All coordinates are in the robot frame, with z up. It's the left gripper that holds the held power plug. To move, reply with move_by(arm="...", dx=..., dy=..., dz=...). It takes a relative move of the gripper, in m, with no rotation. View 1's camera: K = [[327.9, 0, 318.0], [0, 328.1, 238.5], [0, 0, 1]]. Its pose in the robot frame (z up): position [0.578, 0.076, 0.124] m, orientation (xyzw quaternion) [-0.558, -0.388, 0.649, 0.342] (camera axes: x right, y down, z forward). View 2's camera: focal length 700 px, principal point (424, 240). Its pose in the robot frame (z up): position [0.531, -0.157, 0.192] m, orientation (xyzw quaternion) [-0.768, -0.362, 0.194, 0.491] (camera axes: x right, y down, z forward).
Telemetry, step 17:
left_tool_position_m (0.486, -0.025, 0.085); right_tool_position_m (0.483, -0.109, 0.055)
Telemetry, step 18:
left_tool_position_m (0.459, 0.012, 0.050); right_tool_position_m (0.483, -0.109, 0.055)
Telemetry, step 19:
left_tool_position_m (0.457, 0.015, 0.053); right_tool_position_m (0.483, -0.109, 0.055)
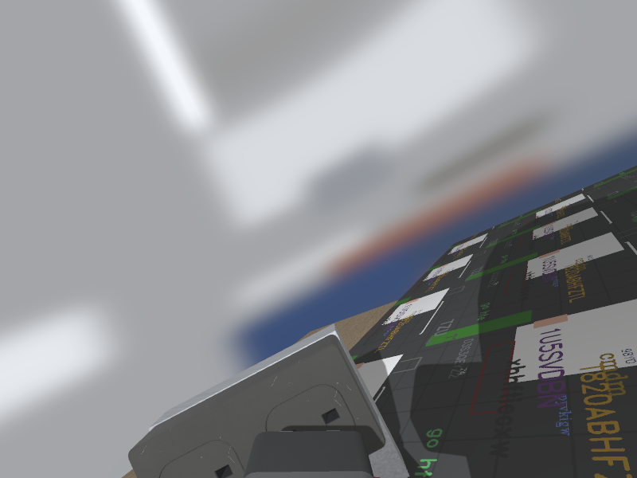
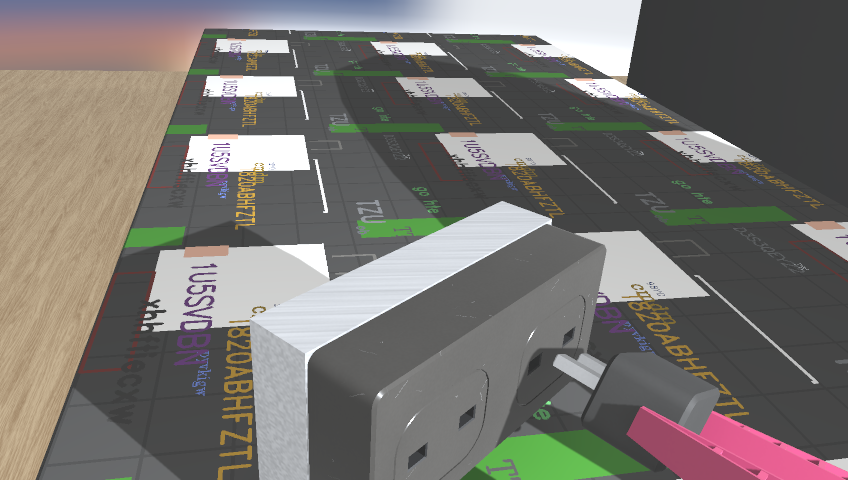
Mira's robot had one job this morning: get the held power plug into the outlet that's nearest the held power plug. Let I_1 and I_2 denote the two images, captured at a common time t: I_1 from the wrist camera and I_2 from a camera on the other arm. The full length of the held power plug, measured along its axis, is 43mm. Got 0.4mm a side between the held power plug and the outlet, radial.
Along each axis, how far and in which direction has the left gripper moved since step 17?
(-0.029, 0.040, -0.032)

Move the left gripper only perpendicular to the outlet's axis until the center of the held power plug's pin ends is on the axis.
move_by(arm="left", dx=0.000, dy=0.000, dz=0.000)
